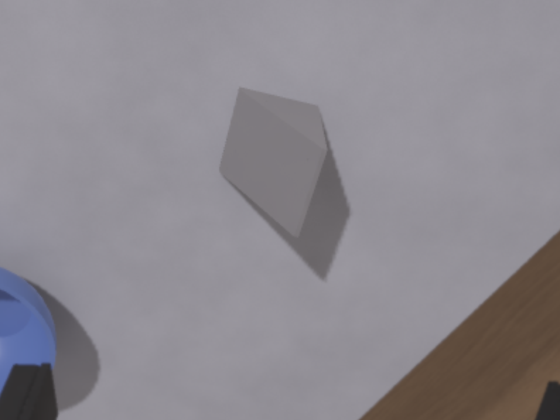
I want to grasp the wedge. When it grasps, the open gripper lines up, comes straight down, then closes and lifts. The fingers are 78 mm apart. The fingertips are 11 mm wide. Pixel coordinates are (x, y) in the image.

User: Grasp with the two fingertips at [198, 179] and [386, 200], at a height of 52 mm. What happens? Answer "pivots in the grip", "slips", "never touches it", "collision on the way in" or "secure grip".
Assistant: never touches it
